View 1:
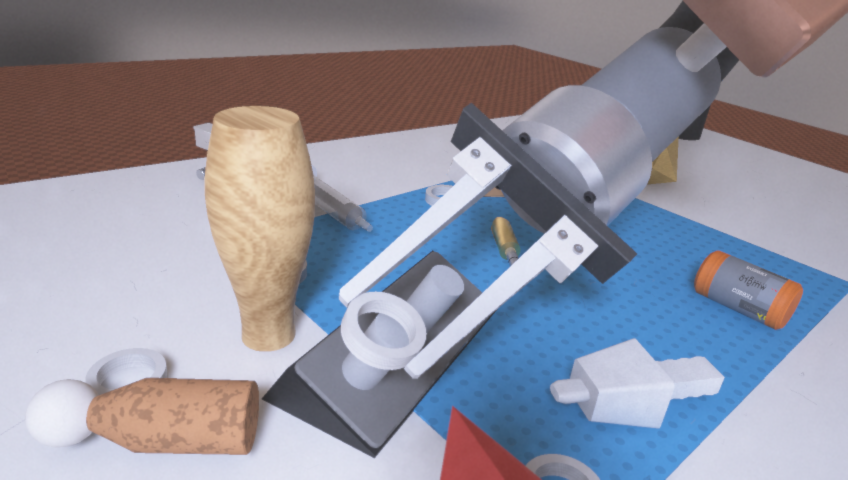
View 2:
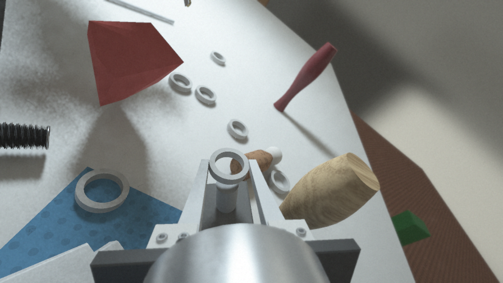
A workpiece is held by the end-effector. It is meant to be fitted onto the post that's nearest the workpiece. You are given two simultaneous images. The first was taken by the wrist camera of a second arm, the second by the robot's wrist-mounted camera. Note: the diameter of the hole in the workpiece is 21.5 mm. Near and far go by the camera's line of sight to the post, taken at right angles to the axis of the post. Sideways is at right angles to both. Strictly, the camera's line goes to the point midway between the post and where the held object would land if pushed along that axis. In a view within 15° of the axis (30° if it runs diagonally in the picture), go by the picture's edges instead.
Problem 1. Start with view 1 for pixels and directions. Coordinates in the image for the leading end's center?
(380, 335)

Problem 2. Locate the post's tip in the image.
(395, 328)

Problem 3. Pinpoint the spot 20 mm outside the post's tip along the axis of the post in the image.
(420, 297)

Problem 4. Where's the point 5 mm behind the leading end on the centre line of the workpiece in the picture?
(385, 326)

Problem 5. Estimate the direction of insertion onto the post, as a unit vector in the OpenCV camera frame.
[-0.48, 0.65, 0.60]

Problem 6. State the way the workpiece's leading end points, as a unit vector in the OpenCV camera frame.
[-0.37, 0.72, 0.59]

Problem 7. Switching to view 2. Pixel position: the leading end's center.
(228, 168)

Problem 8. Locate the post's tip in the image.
(227, 183)

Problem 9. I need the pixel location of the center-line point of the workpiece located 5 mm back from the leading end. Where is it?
(229, 164)

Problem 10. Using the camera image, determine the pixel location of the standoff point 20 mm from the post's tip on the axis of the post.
(228, 167)

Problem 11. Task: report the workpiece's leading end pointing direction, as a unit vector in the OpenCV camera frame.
[-0.23, 0.69, 0.69]

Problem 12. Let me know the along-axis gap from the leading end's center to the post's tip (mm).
3.7

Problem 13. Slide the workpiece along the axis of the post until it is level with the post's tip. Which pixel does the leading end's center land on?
(228, 171)

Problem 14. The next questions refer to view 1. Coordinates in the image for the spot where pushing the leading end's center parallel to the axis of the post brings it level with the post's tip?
(376, 341)

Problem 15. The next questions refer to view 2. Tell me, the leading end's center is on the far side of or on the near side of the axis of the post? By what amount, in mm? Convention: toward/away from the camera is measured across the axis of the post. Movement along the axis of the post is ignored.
11.1 mm to the far side

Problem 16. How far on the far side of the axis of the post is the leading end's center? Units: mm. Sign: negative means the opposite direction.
11.1

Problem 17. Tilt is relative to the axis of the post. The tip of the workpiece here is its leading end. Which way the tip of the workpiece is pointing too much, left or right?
It points too much to the left.

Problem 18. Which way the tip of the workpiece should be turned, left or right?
It should be turned to the right.

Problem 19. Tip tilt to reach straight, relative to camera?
2° away from the camera.

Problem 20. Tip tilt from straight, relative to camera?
2° toward the camera.
